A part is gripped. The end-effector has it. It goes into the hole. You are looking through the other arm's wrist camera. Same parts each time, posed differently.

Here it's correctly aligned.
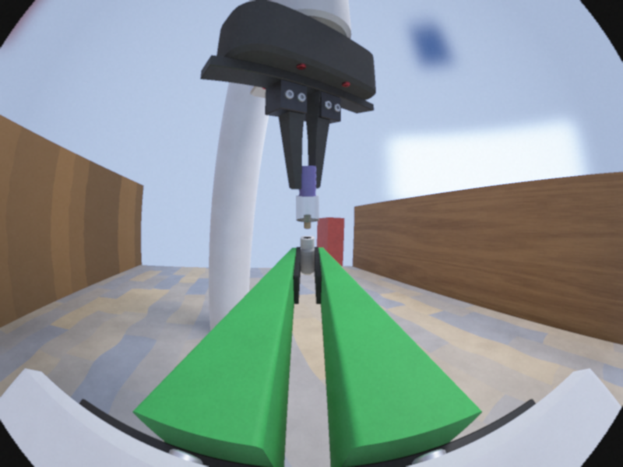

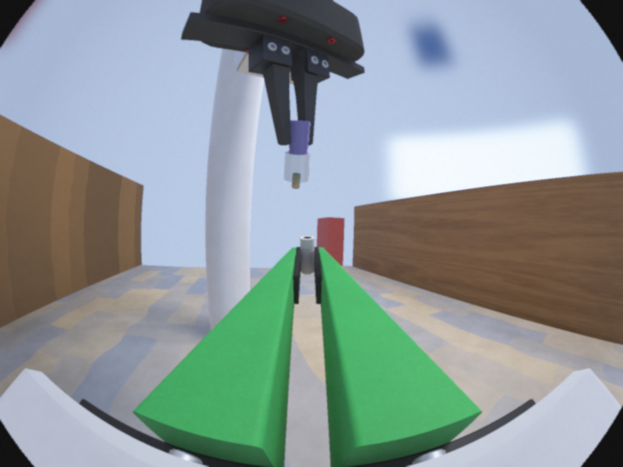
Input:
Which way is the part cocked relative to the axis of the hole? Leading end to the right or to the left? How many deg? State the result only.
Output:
left, 4.4 degrees
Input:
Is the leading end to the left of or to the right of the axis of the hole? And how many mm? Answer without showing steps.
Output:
left, 7 mm
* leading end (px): (295, 187)
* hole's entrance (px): (307, 237)

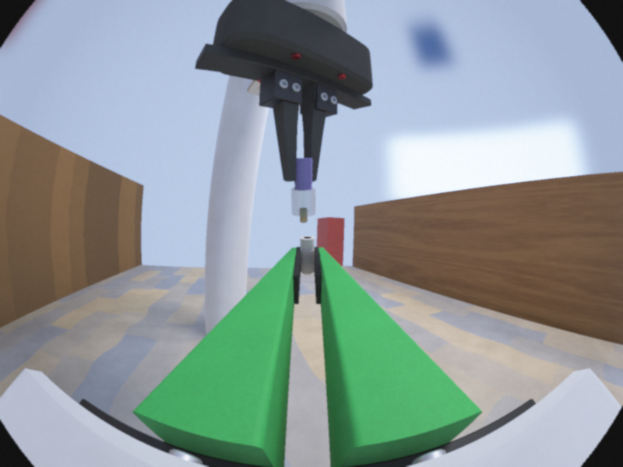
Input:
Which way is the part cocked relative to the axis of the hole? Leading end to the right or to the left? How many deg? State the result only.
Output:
right, 0.1 degrees
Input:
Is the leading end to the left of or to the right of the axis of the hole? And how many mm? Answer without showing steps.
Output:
left, 2 mm
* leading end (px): (303, 221)
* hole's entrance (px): (307, 237)

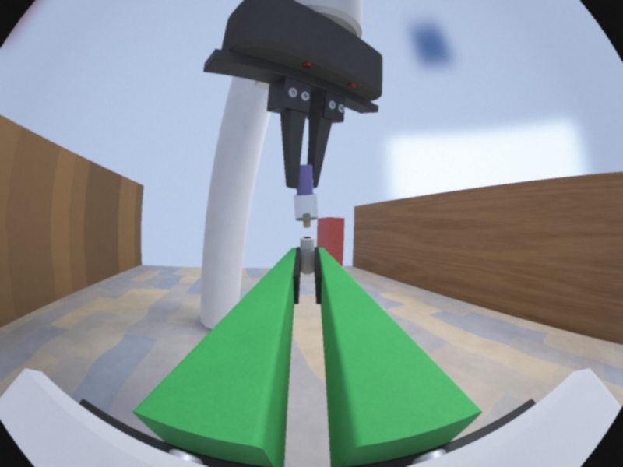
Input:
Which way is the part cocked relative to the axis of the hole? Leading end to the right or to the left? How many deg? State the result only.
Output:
right, 3.5 degrees
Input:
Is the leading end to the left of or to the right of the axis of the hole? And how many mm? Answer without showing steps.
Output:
0 mm
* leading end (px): (307, 227)
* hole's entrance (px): (307, 237)

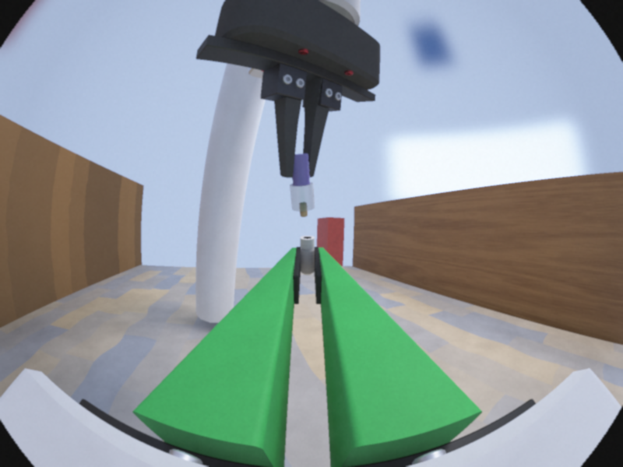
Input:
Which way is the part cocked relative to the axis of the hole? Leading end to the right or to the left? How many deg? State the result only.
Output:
right, 4.1 degrees
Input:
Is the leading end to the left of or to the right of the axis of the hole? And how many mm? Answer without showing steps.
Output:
left, 2 mm
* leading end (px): (304, 216)
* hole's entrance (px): (307, 237)

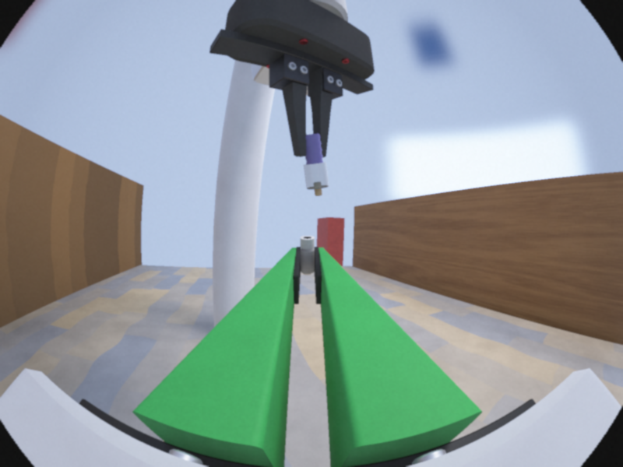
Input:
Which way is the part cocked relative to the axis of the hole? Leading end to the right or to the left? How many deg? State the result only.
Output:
right, 7.2 degrees
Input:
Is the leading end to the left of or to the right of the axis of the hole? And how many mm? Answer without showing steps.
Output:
right, 7 mm
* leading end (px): (318, 195)
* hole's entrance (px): (307, 237)

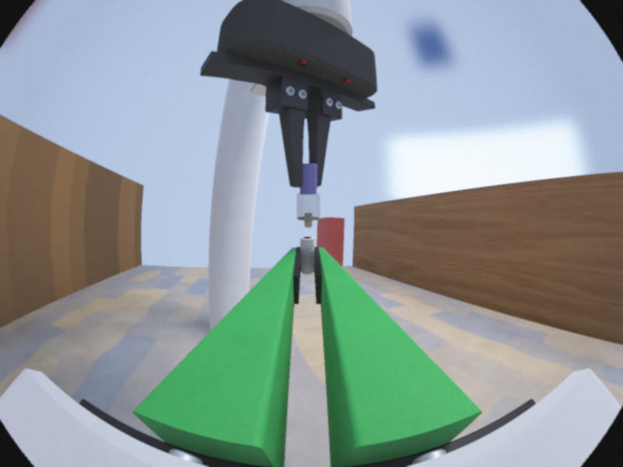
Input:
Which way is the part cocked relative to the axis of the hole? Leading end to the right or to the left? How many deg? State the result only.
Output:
0.0 degrees
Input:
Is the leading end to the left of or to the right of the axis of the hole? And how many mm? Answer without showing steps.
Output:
right, 1 mm
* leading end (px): (308, 226)
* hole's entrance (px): (307, 237)

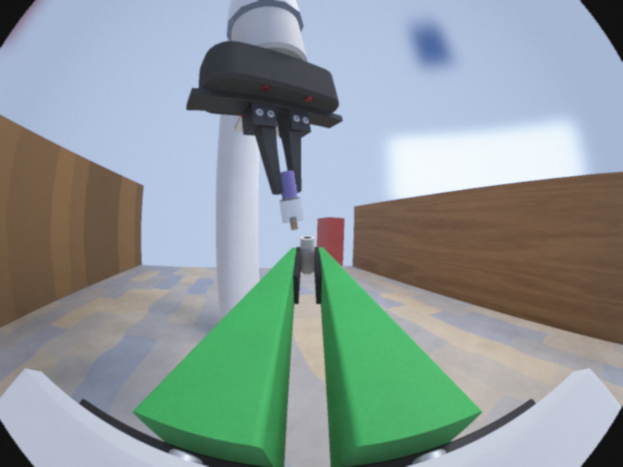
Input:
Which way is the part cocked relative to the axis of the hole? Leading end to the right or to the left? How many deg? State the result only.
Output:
right, 8.6 degrees
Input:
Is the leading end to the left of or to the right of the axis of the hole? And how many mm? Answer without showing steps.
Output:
left, 8 mm
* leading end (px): (294, 229)
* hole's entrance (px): (307, 237)
